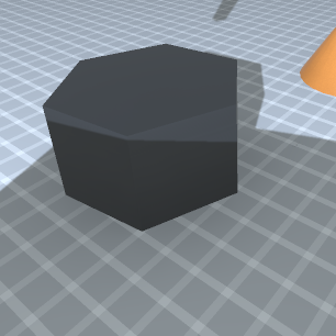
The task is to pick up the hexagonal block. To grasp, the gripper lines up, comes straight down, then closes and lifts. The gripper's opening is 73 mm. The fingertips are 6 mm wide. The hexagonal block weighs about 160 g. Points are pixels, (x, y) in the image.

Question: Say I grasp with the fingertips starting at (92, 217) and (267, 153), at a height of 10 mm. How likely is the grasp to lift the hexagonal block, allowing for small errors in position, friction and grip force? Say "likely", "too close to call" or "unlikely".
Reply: too close to call
